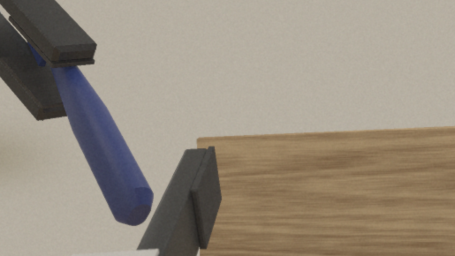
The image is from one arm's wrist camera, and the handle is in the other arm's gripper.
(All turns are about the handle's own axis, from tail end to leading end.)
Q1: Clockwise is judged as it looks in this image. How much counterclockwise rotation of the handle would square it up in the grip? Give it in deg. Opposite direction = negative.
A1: 11
